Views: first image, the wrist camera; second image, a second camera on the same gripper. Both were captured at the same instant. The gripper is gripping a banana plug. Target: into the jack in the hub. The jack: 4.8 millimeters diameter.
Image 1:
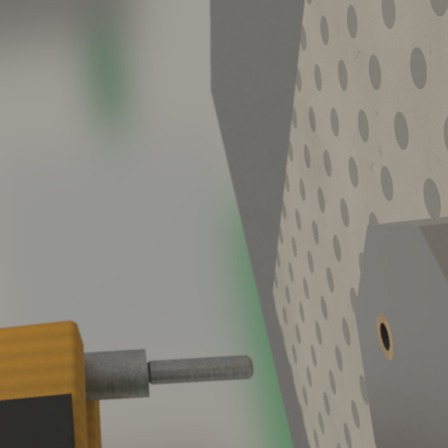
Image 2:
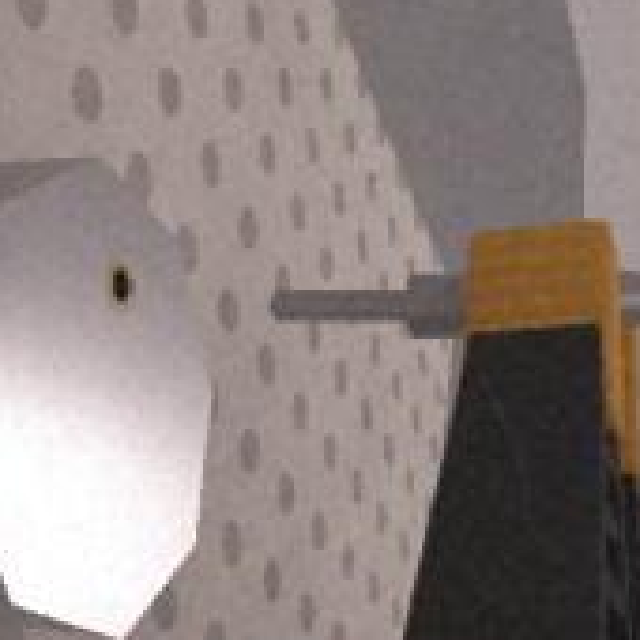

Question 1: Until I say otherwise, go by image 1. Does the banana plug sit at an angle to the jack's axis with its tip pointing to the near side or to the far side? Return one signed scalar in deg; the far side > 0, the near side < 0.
4

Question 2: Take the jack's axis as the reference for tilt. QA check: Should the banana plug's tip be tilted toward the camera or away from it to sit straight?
The tip should be tilted 4° toward the camera.

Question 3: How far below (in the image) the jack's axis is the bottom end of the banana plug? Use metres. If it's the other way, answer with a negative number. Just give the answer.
0.003

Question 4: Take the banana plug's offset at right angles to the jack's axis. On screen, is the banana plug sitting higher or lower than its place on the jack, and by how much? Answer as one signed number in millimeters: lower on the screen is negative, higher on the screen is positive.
-3 mm

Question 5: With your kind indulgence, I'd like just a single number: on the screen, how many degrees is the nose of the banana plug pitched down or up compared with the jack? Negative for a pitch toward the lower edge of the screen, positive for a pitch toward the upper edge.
-2°

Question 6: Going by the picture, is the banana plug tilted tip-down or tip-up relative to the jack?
tip-down
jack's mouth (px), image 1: (385, 336)
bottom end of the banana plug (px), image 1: (251, 366)
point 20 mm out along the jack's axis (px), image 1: (266, 347)
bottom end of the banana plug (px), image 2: (273, 305)
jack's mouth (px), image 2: (120, 285)
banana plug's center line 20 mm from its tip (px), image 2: (428, 305)
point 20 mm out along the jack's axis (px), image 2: (254, 282)
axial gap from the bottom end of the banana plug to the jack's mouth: 0.023 m
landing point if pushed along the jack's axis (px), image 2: (115, 307)
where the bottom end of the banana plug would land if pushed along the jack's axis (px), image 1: (391, 354)

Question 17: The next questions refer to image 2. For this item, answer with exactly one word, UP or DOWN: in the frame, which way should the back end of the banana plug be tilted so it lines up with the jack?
UP

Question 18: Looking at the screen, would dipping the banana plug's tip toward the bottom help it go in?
Yes
